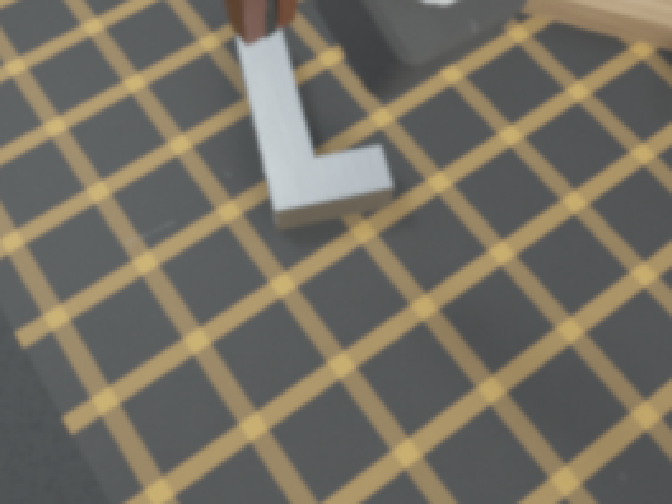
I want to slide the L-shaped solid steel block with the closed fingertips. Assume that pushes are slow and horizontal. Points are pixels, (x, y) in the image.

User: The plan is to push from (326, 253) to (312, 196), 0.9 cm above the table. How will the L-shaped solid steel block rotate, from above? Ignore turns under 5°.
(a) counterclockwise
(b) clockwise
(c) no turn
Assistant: c
